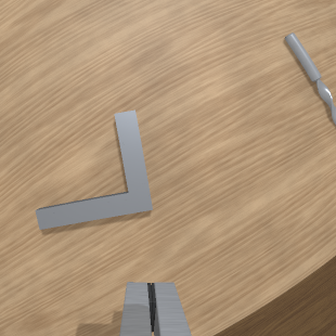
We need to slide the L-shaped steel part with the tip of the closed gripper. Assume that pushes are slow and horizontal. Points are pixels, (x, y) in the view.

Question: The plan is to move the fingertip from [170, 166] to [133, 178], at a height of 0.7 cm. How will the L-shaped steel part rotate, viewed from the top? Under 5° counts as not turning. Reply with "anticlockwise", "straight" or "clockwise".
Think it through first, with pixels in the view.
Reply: In the view, it goes mostly left.
The center of mass is at [108, 186].
The push's line passes through the center of mass.
Pushing left, through the center of mass, slides it with almost no turn.
Answer: straight
